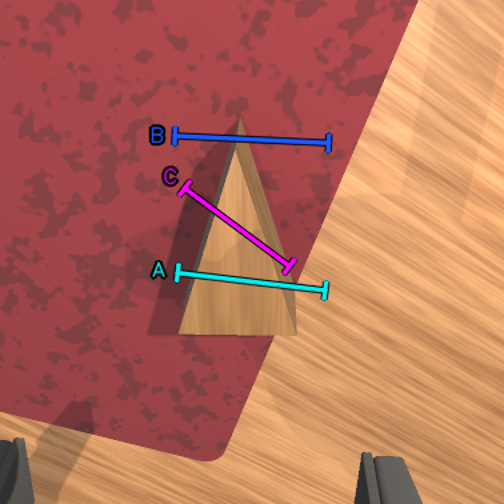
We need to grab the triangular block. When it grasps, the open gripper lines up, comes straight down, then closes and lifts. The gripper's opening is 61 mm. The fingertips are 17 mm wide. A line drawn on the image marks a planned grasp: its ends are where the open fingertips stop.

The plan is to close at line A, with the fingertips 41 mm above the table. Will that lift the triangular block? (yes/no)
no
